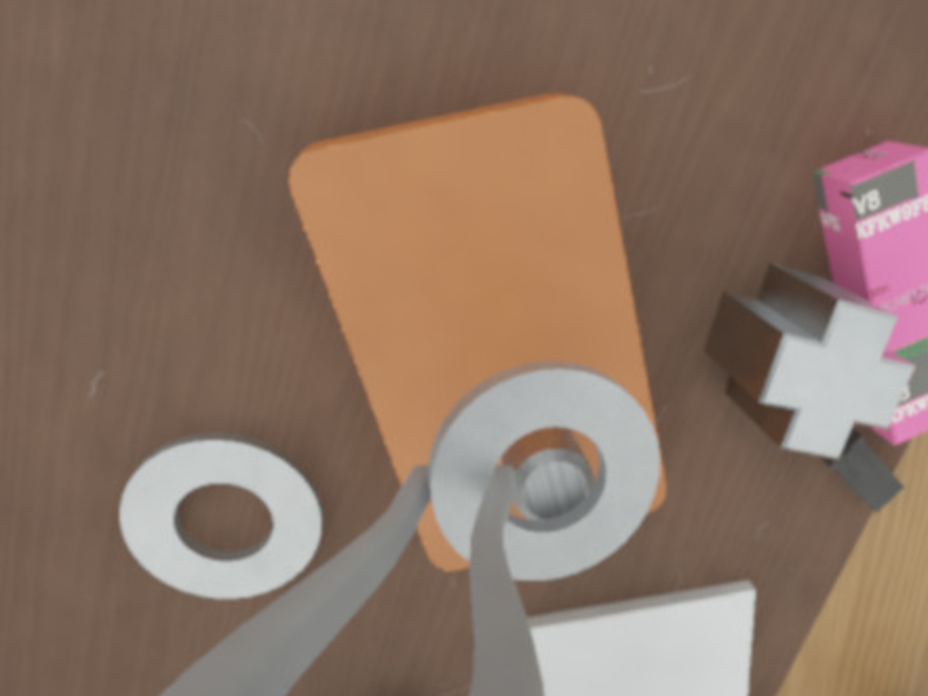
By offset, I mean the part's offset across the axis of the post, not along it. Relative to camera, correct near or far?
Far

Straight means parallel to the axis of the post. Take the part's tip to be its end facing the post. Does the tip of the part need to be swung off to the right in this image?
Yes.
